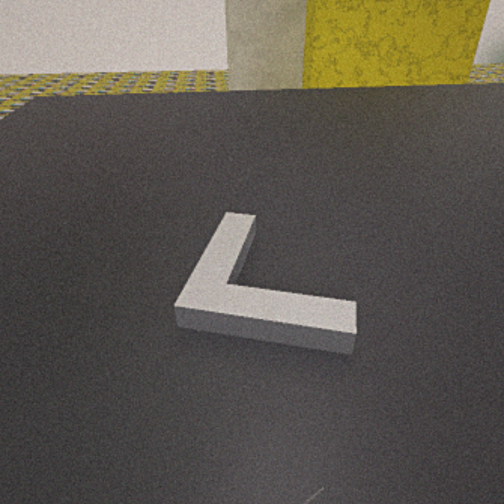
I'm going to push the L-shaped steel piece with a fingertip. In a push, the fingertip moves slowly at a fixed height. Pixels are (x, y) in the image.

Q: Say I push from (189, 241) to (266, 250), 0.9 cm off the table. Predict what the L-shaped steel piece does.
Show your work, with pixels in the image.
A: In the image, it goes mostly right.
The center of mass is at (246, 283).
The push's line passes above the center of mass.
Pushing right, above the center of mass, turns it clockwise.
Answer: It slides, and turns clockwise by about 30° (seen from above).
